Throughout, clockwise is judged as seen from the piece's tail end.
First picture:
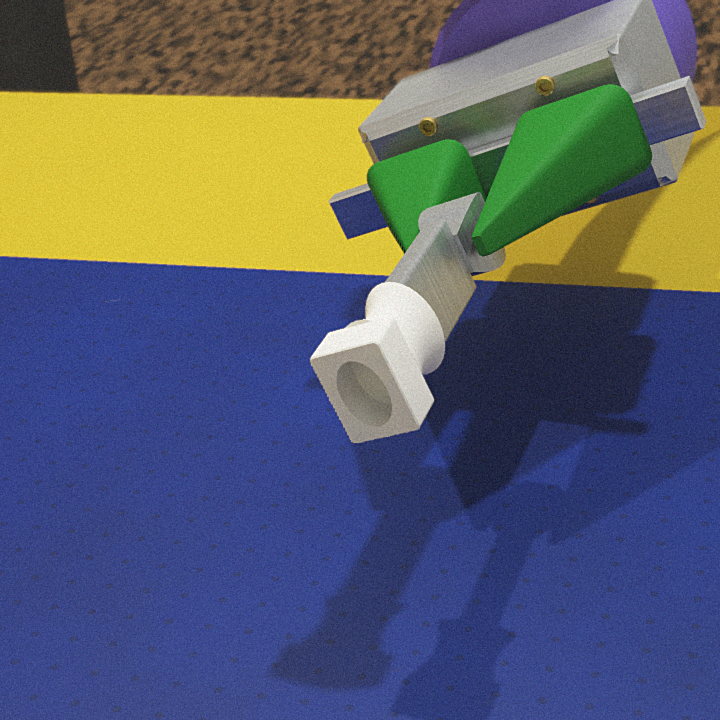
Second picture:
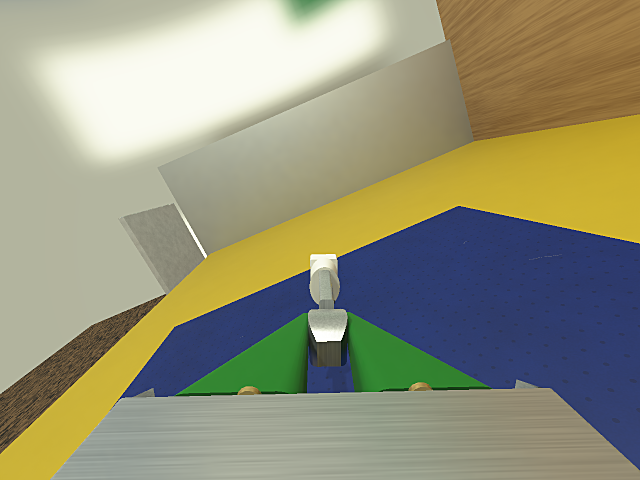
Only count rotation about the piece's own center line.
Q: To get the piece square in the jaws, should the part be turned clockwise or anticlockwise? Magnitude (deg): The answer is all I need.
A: 0.0°
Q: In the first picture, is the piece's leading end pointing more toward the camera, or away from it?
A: toward
